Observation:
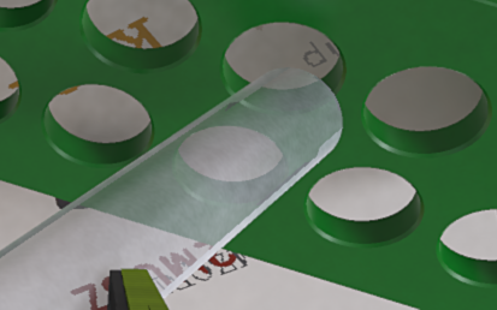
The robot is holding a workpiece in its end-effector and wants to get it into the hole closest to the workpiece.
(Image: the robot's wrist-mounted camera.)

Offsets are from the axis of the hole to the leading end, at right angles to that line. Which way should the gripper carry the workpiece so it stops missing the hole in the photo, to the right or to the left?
It should carry it to the left.
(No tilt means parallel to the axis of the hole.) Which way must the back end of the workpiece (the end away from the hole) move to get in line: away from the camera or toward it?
Away from the camera
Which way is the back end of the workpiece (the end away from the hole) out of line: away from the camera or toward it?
Toward it
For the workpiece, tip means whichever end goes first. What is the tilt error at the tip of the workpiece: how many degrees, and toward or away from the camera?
24° away from the camera
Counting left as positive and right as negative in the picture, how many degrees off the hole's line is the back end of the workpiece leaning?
22°
